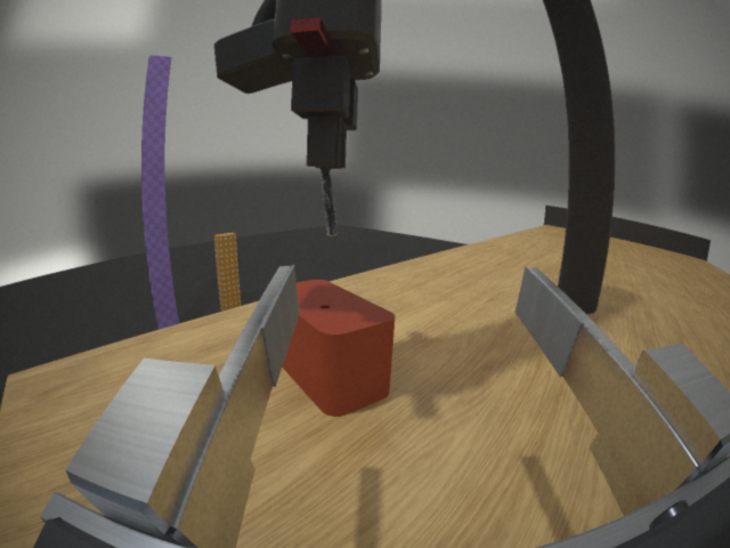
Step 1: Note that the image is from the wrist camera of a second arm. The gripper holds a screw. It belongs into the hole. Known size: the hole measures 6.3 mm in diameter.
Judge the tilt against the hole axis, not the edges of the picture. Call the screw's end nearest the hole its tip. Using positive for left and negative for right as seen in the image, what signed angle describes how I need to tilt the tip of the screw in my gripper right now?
7°
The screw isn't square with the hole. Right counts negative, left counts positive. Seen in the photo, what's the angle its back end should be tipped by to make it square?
-7°
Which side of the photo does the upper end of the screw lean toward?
The left.
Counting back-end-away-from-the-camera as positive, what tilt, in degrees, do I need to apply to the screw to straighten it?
7 degrees
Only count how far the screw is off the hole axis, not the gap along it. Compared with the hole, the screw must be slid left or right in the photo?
Left
